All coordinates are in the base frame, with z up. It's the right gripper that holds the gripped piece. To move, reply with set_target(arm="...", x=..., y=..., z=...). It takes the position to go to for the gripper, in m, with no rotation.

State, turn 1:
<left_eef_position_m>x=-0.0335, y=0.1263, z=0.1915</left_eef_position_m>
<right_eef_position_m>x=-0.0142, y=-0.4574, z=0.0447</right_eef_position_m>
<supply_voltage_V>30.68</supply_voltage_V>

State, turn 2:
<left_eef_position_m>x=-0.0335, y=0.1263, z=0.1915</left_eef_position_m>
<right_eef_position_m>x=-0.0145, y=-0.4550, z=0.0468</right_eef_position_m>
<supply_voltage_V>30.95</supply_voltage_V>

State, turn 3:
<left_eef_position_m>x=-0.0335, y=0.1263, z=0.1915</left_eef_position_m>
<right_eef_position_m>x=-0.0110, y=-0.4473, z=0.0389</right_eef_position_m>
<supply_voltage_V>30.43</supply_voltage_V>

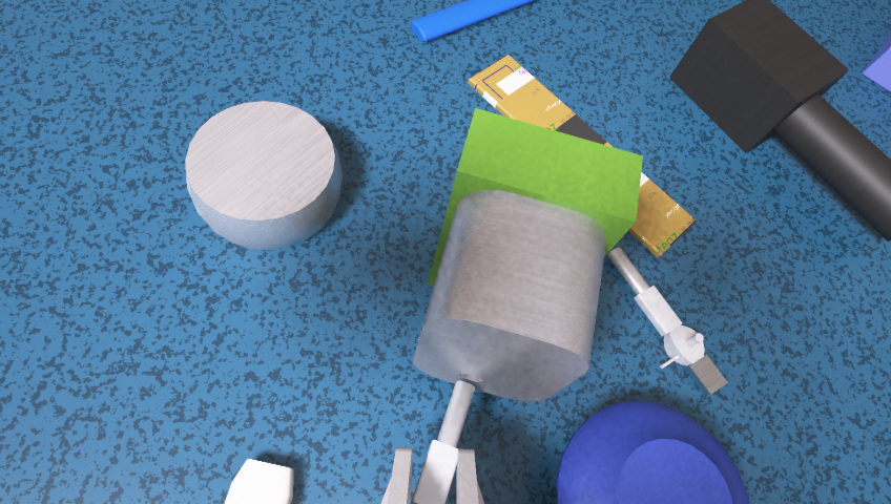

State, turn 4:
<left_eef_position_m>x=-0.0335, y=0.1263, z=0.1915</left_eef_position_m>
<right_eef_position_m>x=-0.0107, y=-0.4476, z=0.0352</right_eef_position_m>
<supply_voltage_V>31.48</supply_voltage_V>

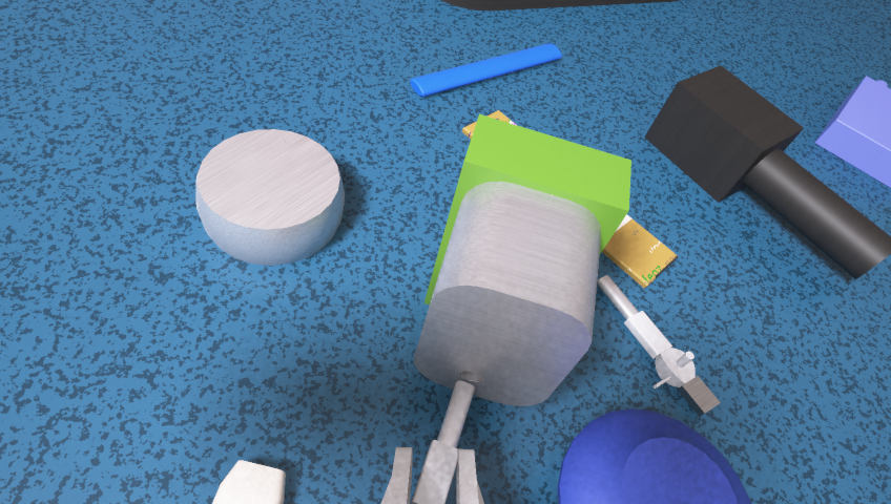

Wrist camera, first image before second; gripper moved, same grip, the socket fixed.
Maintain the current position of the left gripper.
set_target(arm="left", x=-0.0335, y=0.1263, z=0.1915)
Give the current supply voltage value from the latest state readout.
31.48 V
